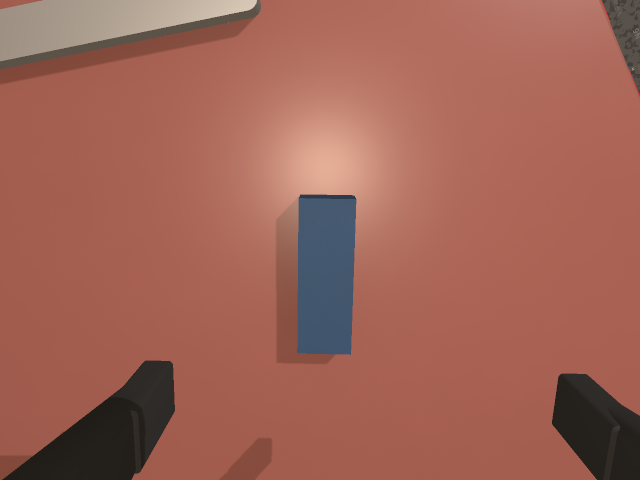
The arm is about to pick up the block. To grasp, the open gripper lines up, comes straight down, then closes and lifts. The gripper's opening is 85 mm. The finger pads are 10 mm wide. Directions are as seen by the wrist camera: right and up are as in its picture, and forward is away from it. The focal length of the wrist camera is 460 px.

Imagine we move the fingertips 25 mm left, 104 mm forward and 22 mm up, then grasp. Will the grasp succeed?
Yes.

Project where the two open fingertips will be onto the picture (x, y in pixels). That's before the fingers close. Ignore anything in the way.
[191, 263] and [380, 269]

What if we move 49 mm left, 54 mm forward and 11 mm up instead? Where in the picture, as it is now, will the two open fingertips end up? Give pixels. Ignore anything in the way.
[82, 304] and [331, 312]

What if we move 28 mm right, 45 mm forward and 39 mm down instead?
[304, 462] and [568, 470]
